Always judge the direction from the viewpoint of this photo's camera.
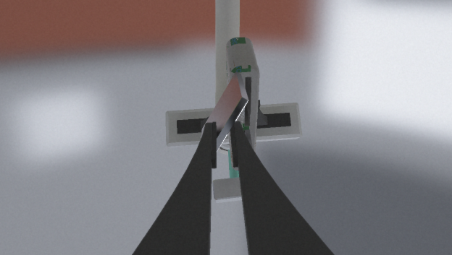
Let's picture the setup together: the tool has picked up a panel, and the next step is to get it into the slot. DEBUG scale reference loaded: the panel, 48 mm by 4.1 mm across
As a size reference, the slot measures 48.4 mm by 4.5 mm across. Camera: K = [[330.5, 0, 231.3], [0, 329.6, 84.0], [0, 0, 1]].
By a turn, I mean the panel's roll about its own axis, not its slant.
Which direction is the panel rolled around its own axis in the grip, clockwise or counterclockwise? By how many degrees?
32° clockwise
